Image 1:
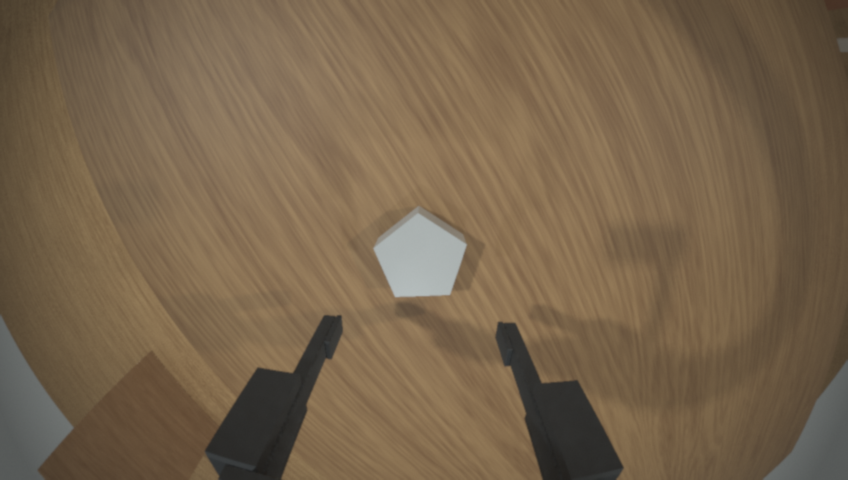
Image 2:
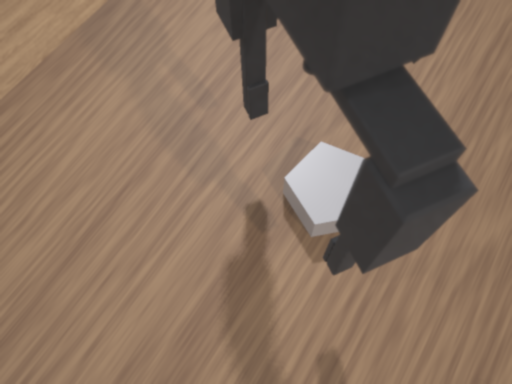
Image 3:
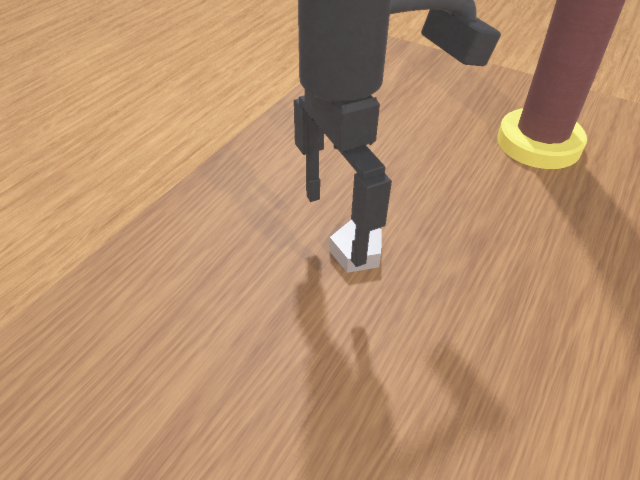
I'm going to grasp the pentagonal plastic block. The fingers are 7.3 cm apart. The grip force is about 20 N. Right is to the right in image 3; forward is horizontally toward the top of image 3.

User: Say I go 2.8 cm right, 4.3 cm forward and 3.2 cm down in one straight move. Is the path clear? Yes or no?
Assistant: No
